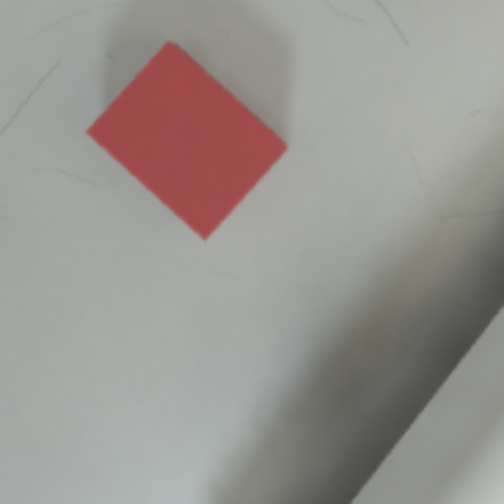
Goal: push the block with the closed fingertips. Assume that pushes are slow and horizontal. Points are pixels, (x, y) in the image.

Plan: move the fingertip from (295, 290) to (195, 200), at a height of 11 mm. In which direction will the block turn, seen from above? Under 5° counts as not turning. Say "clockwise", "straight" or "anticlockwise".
clockwise
